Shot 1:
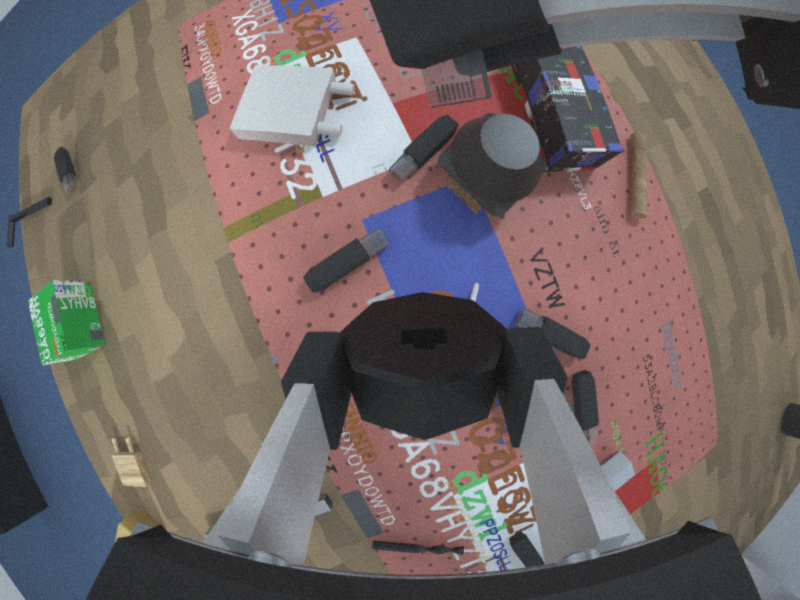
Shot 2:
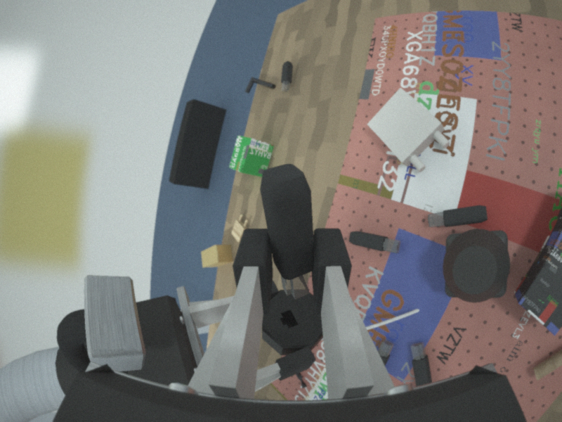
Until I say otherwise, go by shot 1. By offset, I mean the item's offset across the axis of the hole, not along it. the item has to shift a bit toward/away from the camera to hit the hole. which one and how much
away, 5.5 mm
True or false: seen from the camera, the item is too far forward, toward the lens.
True
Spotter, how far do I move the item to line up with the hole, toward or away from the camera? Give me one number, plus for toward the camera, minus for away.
-5.5 mm
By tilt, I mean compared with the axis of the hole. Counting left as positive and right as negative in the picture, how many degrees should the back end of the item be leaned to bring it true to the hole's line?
-10°
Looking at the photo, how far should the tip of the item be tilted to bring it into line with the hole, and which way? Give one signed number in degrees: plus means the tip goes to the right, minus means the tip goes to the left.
-10°
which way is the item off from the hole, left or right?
right
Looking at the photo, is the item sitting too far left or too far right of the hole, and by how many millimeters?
Too far right, 8.5 mm
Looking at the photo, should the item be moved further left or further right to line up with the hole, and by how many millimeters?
Further left, 8.5 mm
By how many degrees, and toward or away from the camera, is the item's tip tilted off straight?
7 degrees, away from the camera.
